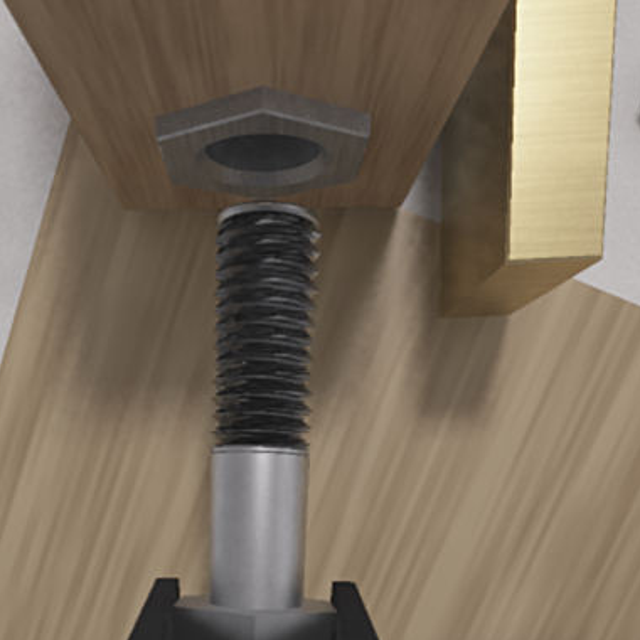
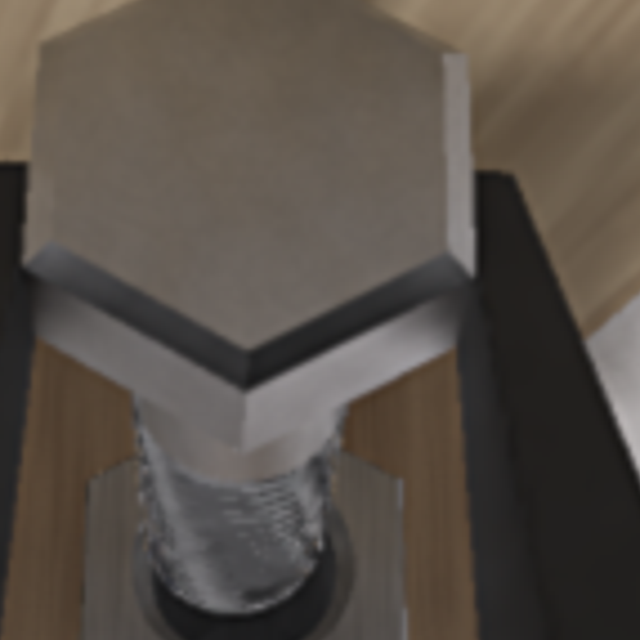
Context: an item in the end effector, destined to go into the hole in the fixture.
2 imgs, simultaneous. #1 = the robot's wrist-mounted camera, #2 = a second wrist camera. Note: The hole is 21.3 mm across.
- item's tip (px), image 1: [268, 219]
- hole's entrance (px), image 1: [263, 162]
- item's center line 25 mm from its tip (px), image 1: [263, 359]
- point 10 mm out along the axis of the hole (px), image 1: [263, 222]
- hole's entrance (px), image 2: [243, 564]
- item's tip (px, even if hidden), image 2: [232, 528]
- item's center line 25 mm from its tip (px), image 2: [236, 448]
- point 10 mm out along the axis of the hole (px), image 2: [241, 531]
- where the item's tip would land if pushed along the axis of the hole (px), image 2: [234, 559]
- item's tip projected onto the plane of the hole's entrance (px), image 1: [268, 163]

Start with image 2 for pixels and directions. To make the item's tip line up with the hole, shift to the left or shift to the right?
right

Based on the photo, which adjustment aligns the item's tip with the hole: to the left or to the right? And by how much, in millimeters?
right, 0.9 mm

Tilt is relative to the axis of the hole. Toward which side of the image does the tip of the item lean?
Left

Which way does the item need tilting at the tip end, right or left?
Right

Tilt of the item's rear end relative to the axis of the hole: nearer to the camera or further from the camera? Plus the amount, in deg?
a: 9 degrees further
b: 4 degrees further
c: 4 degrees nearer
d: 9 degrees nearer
c

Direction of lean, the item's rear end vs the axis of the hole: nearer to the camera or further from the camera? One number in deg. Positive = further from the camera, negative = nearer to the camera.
-4
